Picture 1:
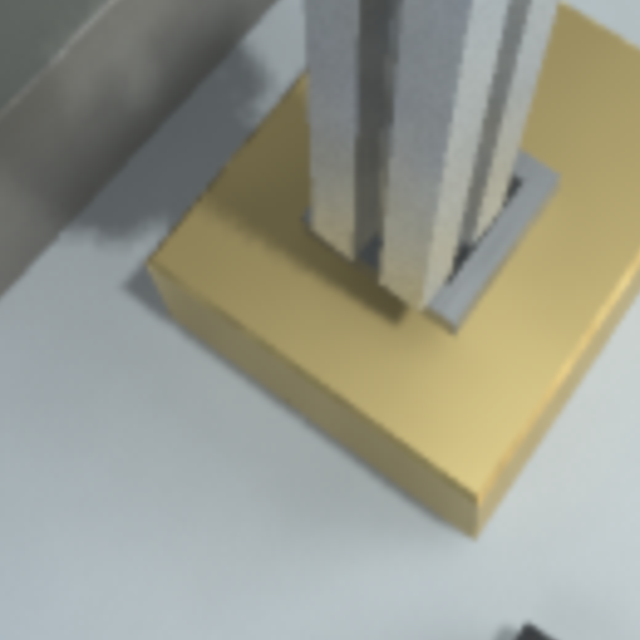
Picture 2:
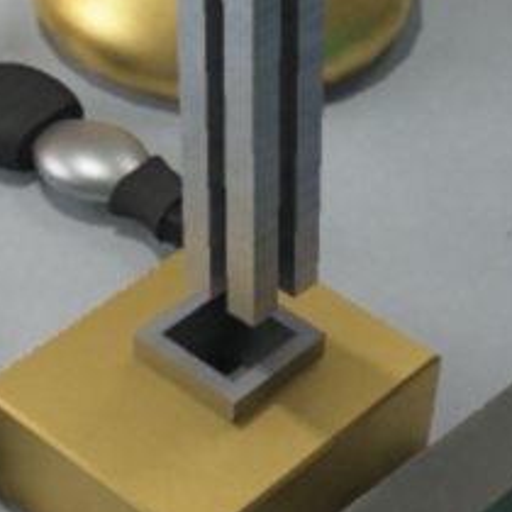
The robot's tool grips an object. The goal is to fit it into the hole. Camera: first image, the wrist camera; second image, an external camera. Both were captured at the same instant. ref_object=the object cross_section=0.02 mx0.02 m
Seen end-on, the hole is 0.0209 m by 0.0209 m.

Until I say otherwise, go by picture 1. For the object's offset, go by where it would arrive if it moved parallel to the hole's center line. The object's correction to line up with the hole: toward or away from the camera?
Away
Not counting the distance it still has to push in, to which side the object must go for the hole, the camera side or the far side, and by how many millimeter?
To the far side, 7.1 mm.
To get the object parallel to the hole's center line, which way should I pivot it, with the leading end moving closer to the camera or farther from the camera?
Closer
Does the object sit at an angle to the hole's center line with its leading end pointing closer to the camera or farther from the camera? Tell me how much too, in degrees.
2° farther
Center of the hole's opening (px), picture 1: (432, 196)
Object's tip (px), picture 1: (407, 220)
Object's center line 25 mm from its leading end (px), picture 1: (415, 162)
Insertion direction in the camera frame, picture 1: [0.00, 0.50, 0.87]
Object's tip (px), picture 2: (251, 283)
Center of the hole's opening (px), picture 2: (229, 333)
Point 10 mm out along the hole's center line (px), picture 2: (231, 299)
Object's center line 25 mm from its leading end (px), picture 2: (251, 190)
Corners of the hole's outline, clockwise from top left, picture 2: (160, 333), (226, 287), (298, 333), (233, 382)
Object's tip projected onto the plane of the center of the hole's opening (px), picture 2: (249, 312)
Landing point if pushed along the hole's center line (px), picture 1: (409, 240)
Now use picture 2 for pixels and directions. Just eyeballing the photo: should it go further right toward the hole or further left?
It should go further left.
